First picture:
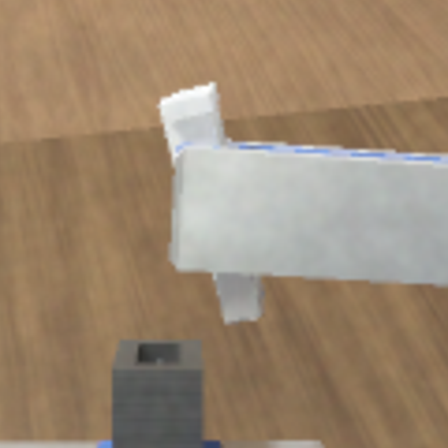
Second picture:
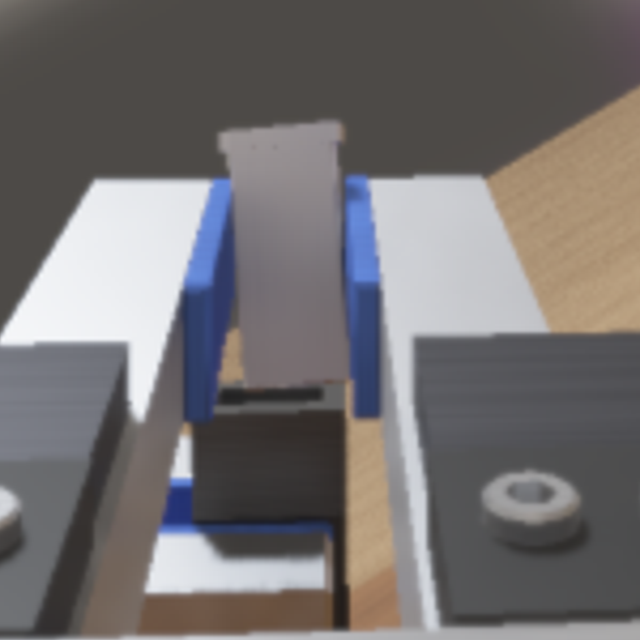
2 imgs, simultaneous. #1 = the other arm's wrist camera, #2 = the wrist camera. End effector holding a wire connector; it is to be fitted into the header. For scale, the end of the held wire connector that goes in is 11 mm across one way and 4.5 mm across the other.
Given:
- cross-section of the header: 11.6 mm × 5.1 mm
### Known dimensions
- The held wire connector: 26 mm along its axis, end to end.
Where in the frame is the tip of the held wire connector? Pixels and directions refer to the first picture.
(245, 309)

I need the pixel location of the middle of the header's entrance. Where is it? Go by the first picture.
(159, 353)

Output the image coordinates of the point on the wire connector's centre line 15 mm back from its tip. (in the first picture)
(214, 187)

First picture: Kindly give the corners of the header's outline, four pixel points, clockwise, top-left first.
(138, 343), (181, 343), (180, 364), (134, 364)

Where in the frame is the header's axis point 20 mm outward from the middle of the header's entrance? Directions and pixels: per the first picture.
(158, 181)

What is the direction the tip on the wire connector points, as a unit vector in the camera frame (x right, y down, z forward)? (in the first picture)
[0.23, 0.94, 0.23]

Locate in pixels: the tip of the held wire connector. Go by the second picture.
(299, 384)

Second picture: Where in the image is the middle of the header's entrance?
(270, 395)

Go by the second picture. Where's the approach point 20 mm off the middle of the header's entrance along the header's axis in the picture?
(267, 213)

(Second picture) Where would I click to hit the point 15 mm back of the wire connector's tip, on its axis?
(289, 235)

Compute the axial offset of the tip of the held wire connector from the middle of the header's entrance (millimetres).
4.6

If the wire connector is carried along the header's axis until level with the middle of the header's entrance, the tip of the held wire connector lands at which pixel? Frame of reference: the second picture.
(300, 429)

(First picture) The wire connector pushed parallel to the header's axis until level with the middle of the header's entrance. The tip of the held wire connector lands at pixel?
(245, 347)

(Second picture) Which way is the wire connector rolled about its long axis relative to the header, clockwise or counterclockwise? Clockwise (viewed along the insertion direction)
Clockwise

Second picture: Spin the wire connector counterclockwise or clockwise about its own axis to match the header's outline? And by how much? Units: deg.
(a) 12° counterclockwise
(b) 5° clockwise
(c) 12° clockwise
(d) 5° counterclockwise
d

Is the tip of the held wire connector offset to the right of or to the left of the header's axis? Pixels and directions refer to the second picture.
Right

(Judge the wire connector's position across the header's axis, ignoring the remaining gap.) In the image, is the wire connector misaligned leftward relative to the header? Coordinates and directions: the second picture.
No

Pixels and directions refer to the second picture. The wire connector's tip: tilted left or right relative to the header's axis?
Right

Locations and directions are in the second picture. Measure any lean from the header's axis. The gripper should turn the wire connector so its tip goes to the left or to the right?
So the tip goes to the left.

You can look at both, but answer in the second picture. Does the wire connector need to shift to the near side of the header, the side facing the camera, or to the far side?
far

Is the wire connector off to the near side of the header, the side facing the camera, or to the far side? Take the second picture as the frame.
near

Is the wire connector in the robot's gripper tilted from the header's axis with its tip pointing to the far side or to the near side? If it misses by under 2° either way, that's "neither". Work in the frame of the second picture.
Near side

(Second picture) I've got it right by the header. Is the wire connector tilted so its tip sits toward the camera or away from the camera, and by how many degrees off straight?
Tip toward the camera, 15°

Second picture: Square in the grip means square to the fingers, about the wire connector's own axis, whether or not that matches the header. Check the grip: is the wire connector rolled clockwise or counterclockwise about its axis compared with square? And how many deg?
6° clockwise

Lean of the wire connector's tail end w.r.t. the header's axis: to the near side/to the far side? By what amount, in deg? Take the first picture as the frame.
4° to the near side

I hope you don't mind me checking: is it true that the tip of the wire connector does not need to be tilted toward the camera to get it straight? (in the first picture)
No
